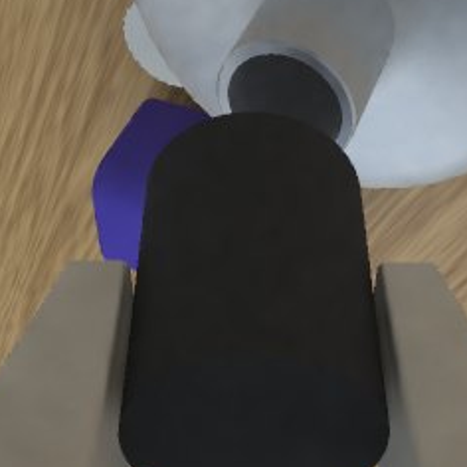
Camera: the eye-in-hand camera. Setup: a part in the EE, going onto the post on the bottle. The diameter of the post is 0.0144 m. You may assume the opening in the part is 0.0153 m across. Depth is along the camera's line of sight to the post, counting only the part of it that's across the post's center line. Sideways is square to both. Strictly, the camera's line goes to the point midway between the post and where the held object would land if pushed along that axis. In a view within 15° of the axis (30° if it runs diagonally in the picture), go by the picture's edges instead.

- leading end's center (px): (254, 200)
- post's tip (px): (284, 108)
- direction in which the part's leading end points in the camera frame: [-0.06, -0.78, 0.63]
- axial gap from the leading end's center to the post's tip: 10.6 mm
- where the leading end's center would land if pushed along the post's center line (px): (290, 131)
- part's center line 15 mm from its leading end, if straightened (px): (193, 318)
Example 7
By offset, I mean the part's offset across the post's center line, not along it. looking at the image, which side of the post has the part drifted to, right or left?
right
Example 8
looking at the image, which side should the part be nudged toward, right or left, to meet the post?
left
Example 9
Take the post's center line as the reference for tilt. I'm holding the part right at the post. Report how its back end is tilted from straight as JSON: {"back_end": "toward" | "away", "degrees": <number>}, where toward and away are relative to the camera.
{"back_end": "toward", "degrees": 10}
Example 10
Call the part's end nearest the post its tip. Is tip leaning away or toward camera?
away
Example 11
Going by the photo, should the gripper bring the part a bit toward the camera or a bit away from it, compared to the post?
A bit toward the camera, 2.2 mm.
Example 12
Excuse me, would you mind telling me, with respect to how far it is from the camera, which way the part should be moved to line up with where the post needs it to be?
Nearer the camera
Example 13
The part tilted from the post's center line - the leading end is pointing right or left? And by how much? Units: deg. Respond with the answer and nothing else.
18° left
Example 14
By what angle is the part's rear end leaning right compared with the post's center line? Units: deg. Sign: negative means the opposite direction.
18
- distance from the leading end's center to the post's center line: 2.7 mm
